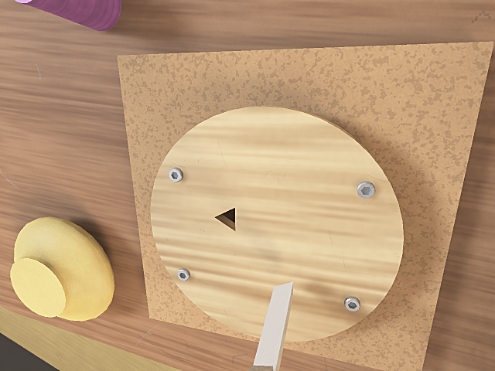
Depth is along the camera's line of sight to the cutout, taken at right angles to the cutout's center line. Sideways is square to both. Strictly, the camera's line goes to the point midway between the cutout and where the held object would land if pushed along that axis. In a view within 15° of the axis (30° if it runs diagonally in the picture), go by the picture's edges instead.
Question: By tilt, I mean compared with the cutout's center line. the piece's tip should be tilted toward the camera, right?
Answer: no
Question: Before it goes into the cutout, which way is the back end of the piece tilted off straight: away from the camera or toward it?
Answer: The back end is tilted 9° away from the camera.
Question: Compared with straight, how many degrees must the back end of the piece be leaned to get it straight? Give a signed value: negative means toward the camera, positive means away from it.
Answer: -9°
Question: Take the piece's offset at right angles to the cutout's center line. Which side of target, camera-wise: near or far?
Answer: Far.
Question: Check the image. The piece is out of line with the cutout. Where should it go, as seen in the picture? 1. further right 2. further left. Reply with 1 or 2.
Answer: 2
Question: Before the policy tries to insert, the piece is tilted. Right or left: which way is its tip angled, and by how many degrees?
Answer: Left, 4 degrees
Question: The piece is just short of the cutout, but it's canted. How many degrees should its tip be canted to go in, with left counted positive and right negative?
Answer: -4°
